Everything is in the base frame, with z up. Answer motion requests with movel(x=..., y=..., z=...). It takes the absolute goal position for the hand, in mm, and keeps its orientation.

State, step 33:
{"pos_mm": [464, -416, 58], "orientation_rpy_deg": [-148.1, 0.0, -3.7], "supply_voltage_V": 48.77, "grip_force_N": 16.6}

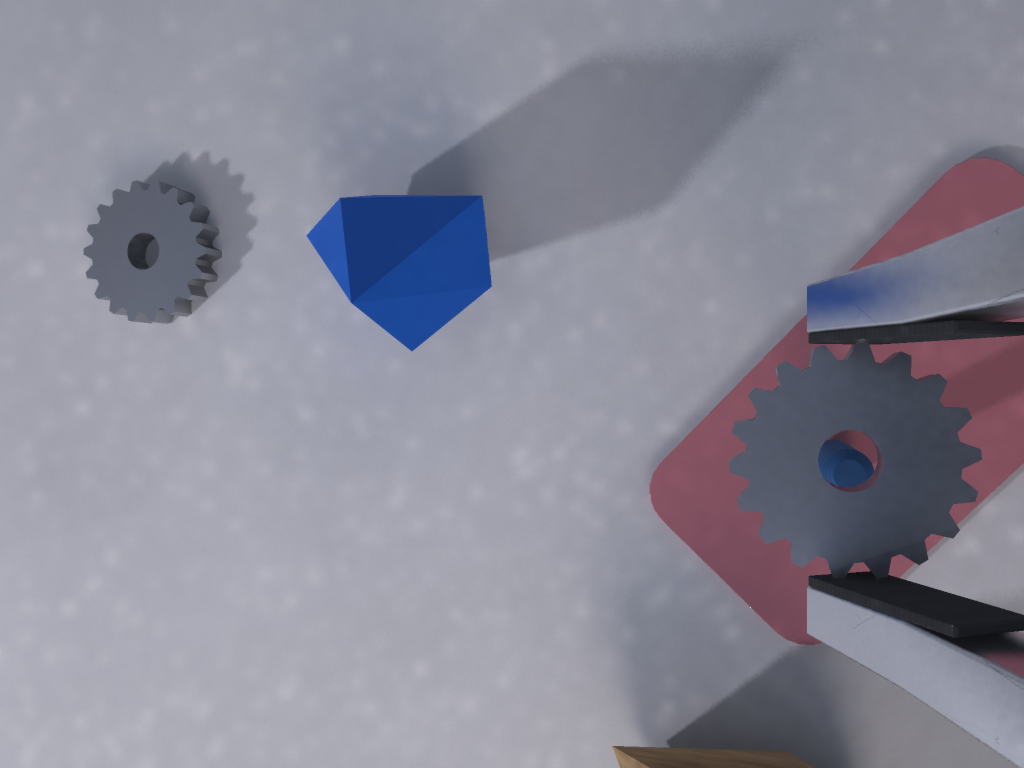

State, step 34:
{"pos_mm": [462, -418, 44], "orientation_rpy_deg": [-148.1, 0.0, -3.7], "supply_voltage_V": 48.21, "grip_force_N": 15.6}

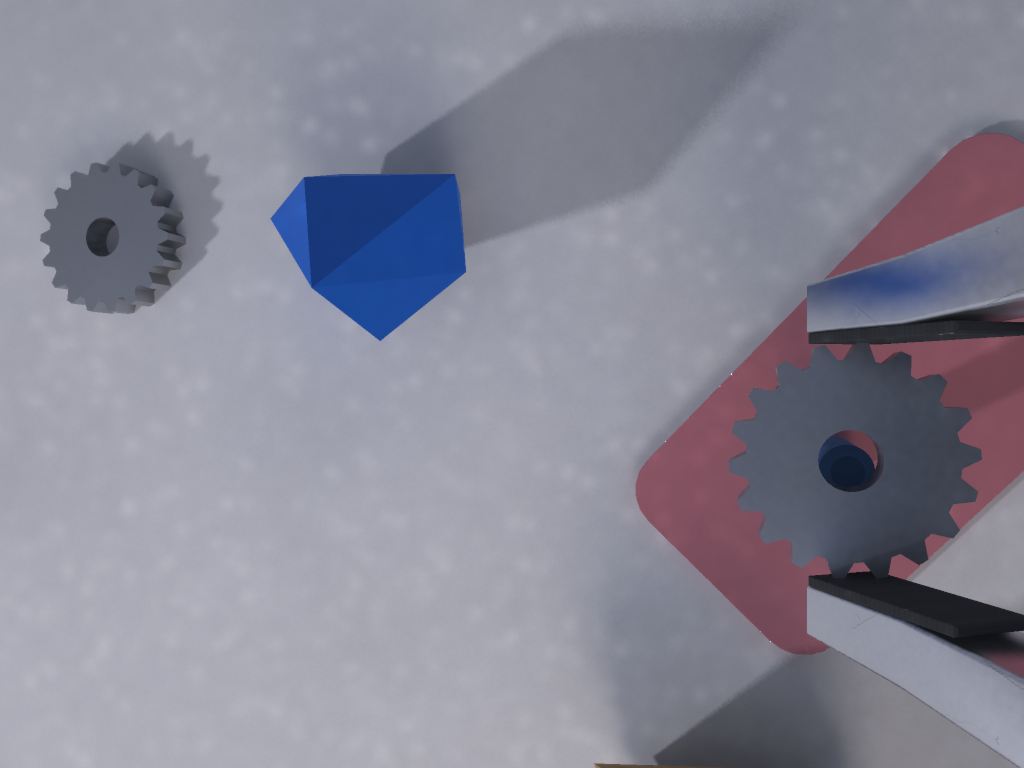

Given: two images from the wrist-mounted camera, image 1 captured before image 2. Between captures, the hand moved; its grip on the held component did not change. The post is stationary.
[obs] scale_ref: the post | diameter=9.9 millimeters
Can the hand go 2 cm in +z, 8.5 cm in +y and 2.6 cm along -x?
movel(x=436, y=-333, z=64)
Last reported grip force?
15.6 N
